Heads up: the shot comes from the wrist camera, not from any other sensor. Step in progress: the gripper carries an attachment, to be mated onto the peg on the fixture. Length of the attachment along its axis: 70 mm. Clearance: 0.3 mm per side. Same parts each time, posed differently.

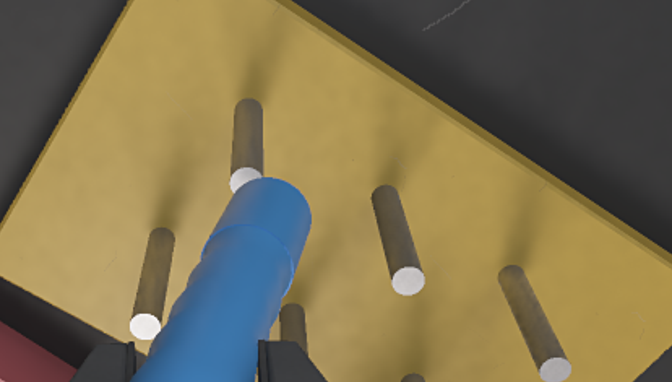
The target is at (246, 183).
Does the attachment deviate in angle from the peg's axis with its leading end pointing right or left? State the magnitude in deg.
11° right
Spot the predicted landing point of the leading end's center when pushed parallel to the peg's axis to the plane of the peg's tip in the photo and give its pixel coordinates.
(268, 189)
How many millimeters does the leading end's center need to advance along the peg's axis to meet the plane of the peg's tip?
12 mm

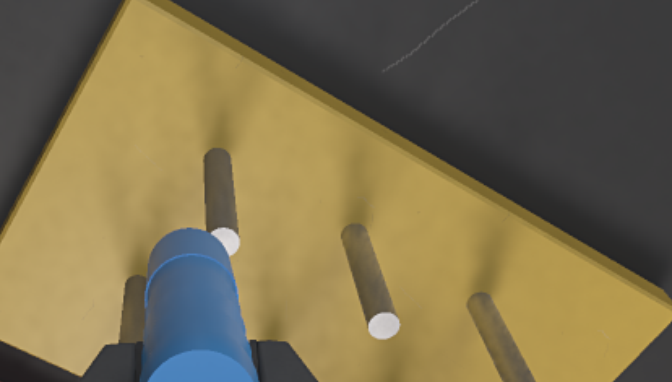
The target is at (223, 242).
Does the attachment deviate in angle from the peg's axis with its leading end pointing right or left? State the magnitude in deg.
2° left
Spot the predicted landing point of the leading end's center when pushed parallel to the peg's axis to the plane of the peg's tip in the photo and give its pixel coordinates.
(189, 242)
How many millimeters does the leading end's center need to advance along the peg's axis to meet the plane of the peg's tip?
11 mm

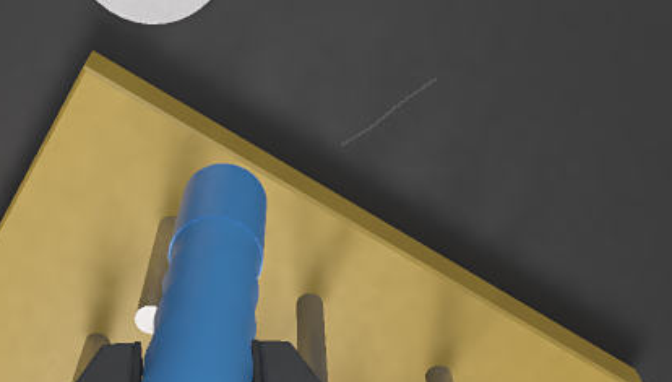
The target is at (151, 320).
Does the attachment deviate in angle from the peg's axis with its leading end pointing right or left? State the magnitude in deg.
1° right
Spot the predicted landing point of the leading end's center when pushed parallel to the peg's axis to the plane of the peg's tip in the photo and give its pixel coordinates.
(225, 194)
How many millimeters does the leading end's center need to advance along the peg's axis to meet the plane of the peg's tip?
3 mm

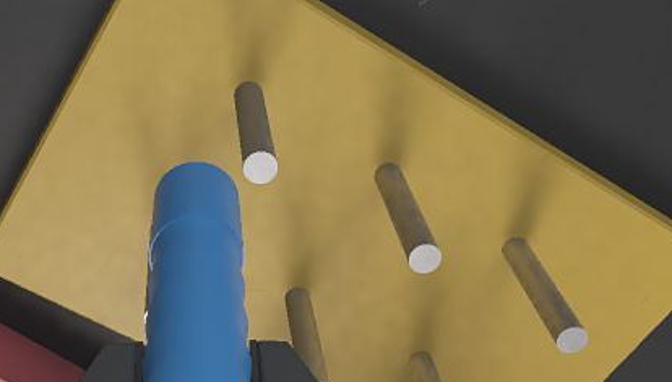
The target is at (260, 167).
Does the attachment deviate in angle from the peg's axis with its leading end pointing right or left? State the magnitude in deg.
1° right
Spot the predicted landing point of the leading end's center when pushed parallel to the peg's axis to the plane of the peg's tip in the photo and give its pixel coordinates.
(196, 179)
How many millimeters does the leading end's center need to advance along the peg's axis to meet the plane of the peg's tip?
9 mm

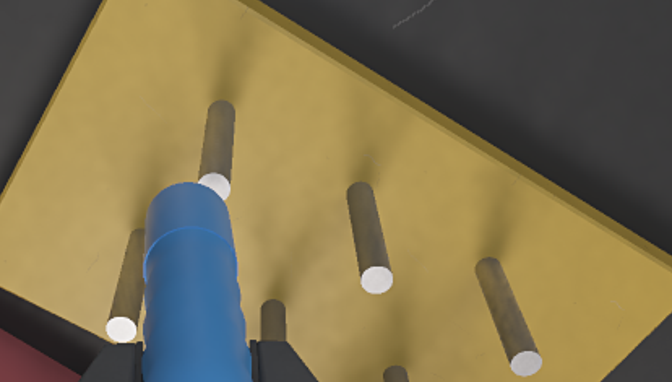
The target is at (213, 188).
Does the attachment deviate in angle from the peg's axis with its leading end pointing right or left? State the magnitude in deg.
5° left
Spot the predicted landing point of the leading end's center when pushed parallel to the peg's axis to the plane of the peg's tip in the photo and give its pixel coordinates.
(192, 189)
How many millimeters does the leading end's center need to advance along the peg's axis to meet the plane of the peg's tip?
14 mm

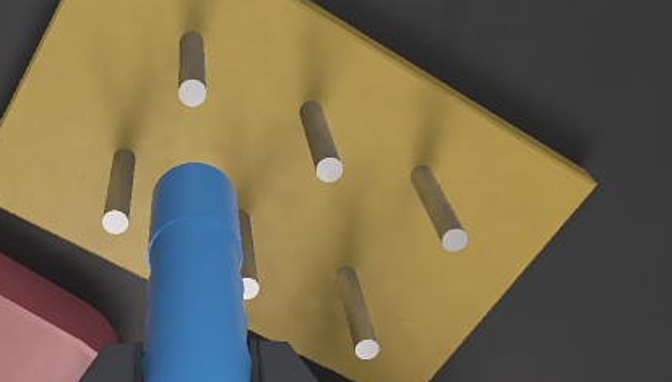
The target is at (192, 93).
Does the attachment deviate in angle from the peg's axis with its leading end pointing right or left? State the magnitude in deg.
0°
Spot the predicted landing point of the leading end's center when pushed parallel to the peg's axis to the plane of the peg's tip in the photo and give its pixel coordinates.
(192, 93)
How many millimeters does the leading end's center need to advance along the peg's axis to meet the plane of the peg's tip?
61 mm

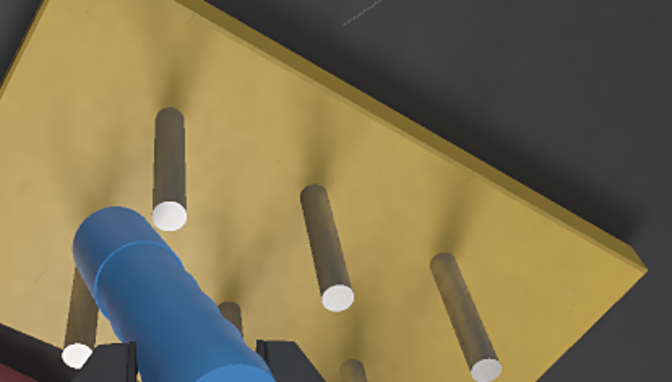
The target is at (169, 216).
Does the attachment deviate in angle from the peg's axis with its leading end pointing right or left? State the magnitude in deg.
14° left
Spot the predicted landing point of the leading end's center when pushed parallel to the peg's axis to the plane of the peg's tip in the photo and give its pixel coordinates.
(116, 225)
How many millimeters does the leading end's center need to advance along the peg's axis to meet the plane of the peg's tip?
8 mm

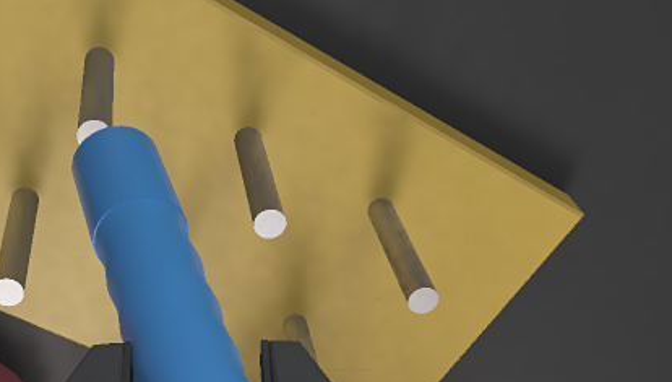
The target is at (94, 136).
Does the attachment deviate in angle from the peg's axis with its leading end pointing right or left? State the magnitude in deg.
12° left
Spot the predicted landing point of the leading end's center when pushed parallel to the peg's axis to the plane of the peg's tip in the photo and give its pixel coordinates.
(116, 134)
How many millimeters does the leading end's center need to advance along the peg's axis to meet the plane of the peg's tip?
13 mm
